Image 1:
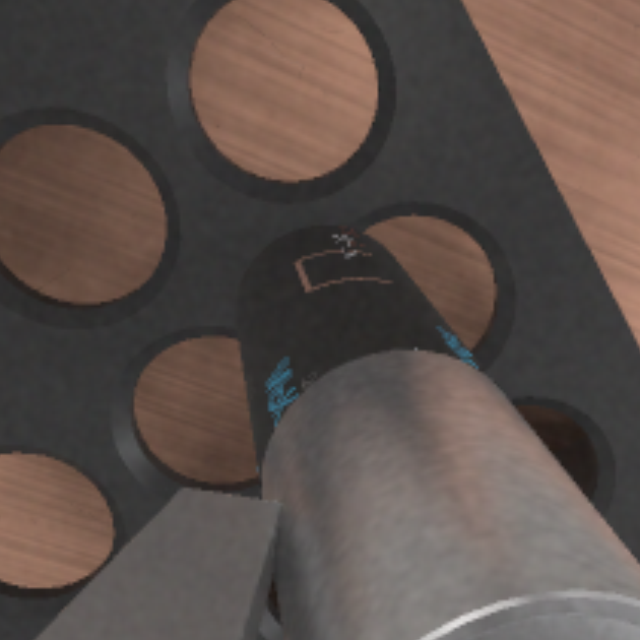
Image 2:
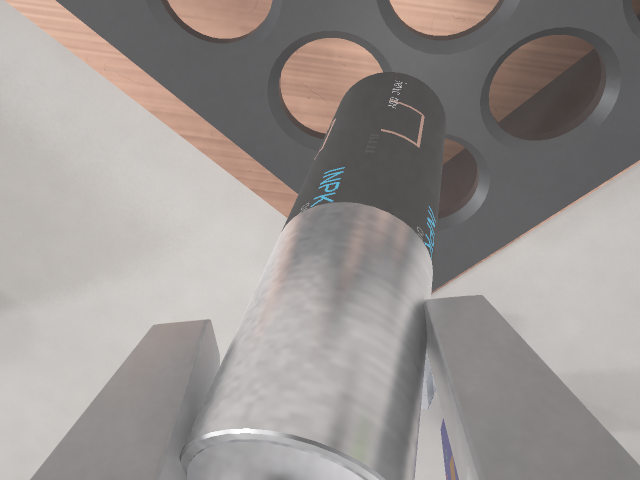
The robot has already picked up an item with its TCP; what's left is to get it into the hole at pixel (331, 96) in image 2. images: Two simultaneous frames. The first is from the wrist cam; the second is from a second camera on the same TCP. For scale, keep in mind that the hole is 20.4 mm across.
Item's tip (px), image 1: (325, 311)
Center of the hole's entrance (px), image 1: (415, 305)
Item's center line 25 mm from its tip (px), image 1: (366, 405)
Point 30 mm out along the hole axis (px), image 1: (442, 395)
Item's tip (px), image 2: (390, 123)
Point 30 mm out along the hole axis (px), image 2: (319, 183)
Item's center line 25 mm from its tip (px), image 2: (368, 208)
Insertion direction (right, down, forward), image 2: [0.08, -0.61, 0.79]
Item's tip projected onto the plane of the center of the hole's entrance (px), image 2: (388, 95)
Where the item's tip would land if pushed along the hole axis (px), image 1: (326, 284)
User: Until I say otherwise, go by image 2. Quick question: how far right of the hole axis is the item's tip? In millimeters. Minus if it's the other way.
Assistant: 11
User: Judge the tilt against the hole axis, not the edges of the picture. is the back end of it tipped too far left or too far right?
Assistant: left
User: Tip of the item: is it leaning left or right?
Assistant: Right.
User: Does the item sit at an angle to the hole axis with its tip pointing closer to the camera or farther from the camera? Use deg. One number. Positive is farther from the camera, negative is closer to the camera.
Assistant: 0
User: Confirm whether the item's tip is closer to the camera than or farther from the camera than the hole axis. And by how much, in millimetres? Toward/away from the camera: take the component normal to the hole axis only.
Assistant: 0 mm
